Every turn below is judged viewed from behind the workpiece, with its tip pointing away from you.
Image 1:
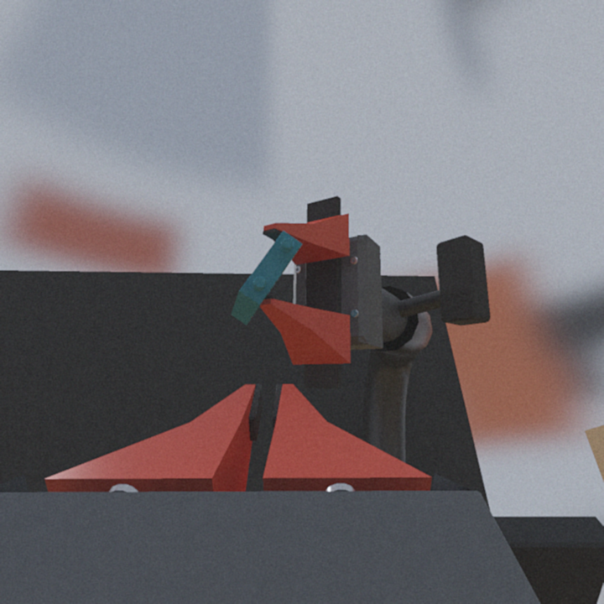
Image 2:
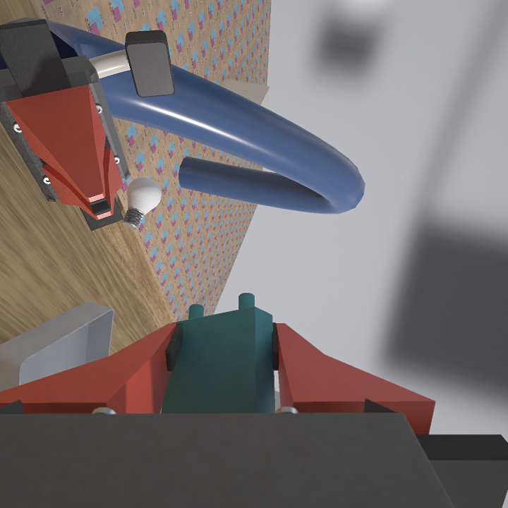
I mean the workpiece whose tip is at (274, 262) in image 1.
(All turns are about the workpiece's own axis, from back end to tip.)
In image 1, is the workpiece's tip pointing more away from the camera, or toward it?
toward
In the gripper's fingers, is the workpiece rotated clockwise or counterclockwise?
counterclockwise
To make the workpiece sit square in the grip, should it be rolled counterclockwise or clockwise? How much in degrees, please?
clockwise, 32°
